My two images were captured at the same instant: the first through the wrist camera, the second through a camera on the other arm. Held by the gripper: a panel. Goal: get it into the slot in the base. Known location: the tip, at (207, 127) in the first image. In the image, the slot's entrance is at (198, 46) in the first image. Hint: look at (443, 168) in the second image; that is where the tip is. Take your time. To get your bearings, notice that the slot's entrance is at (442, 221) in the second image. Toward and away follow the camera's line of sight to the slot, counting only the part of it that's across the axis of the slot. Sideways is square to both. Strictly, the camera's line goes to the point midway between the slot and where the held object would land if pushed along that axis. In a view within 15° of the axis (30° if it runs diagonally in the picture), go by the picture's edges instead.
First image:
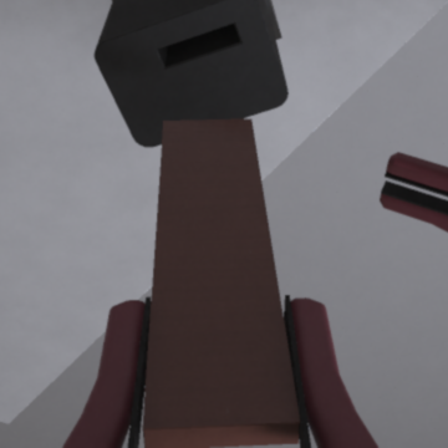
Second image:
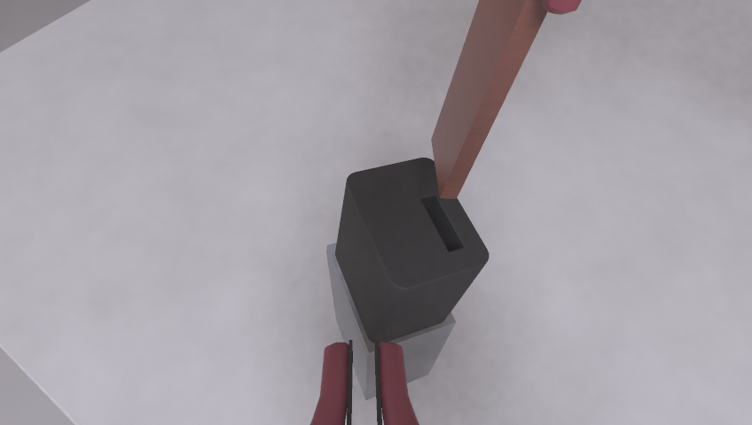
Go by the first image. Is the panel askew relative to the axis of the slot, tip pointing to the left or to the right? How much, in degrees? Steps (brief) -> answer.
Tip at (207, 127)
50 mm back along its center line: (212, 240)
If it were straight, that would be at (208, 237)
The difference has a component of 4.3 px to the right
At about 4.39 px/mm, that's 4.3 / 4.39 = 1.0 mm
Its tail end leans asin(1.0 / 50) = 1° that way, so its tip points to the left
Answer: left, 1 degree

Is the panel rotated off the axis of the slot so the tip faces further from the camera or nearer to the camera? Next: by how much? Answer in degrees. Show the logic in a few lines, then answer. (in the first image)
Tip at (207, 127)
50 mm back along its center line: (212, 240)
If it were straight, that would be at (208, 237)
The difference has a component of 2.7 px further from the camera
At about 3.46 px/mm, that's 2.7 / 3.46 = 0.8 mm
Its tail end leans asin(0.8 / 50) = 1° that way, so its tip points nearer to the camera
Answer: nearer, 1 degree

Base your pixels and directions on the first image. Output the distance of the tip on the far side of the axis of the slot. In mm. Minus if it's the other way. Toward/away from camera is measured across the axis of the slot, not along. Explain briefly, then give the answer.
The first image: tip at (207, 127), slot at (198, 46)
The second image: tip at (443, 168), slot at (442, 221)
Let g be the gap along the axis, d the offset away from the first image's camera, and s the offset to the right in the first image
s ≈ 2.9 mm
In the first image it looks 23.7 mm out along the axis: 0.39 g + 0.92 d - 0.02 s = 23.7
In the second image it looks 16.7 mm out along the axis: 0.61 g - 0.36 d - 0.71 s = 16.7
Solving: g = 36.8 mm, d = 10.2 mm
Answer: 10.2

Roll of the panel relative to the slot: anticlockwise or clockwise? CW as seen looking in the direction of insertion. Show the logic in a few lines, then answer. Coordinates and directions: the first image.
Across its tip, its midline runs from (163, 128) to (251, 126)
Matched to the slot, that would run from (166, 141) to (249, 114)
So it's rolled about 19° clockwise
Answer: clockwise

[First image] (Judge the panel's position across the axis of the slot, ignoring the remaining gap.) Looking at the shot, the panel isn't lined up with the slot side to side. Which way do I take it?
Left

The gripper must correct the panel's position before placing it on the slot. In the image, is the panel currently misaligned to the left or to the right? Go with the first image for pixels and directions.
To the right
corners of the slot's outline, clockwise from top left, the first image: (157, 49), (233, 23), (240, 42), (165, 68)
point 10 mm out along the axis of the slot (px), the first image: (198, 58)
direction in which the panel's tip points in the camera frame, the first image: [-0.04, -0.49, 0.87]
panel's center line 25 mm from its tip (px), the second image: (464, 116)
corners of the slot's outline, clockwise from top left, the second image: (420, 198), (435, 194), (464, 246), (449, 251)
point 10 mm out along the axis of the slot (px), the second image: (448, 207)
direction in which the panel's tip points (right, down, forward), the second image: [-0.12, 0.55, 0.83]
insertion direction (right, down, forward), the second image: [-0.13, 0.56, 0.82]
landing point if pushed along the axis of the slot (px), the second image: (419, 226)
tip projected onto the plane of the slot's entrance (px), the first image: (207, 73)
